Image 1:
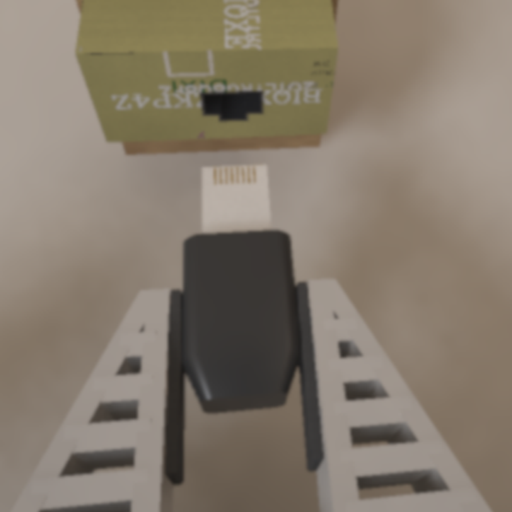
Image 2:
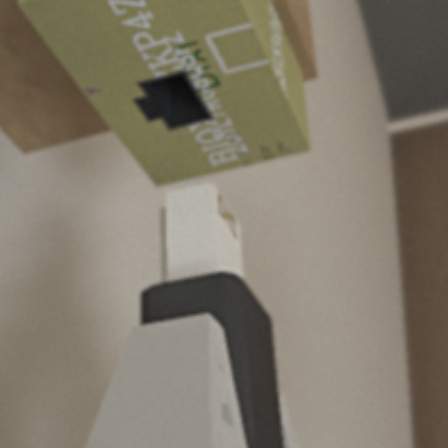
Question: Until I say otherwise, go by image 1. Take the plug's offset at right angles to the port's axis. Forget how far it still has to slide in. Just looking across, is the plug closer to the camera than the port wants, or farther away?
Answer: closer
